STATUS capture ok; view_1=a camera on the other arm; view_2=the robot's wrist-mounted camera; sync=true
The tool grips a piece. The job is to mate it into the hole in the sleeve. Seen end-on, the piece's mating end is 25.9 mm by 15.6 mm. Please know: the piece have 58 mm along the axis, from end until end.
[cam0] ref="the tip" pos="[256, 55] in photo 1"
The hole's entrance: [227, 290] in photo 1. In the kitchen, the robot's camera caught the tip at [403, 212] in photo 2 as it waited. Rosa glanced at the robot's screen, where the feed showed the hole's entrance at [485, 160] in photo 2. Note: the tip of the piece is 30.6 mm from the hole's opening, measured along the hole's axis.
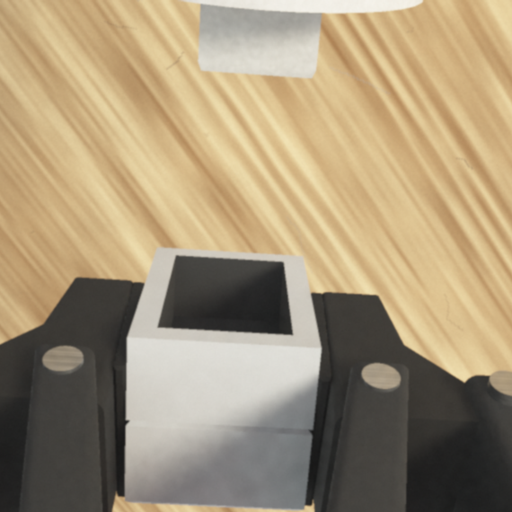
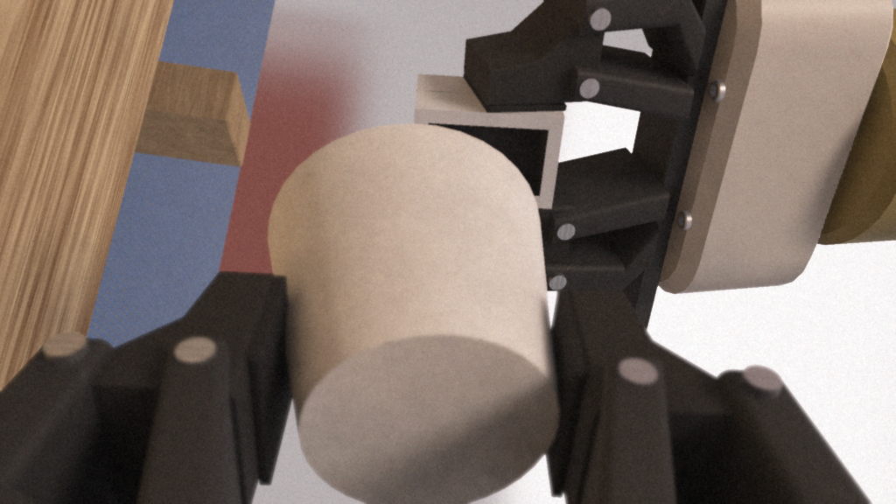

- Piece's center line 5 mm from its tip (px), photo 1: [258, 20]
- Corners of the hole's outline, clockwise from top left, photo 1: [175, 255], [283, 261], [293, 335], [157, 327]
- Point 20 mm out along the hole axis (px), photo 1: [236, 149]
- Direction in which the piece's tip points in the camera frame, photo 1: [-0.07, 0.90, 0.44]
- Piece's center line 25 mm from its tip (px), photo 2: [412, 285]
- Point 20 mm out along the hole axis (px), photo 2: [489, 201]
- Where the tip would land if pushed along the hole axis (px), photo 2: [409, 148]
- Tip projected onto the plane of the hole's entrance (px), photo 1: [243, 251]

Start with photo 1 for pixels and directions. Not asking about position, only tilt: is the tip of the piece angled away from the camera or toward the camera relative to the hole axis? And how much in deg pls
Away, 6°

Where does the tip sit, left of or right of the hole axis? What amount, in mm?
Right, 1.9 mm

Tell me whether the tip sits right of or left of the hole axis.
Right

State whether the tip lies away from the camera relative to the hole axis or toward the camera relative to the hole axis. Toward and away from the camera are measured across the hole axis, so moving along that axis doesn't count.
Away
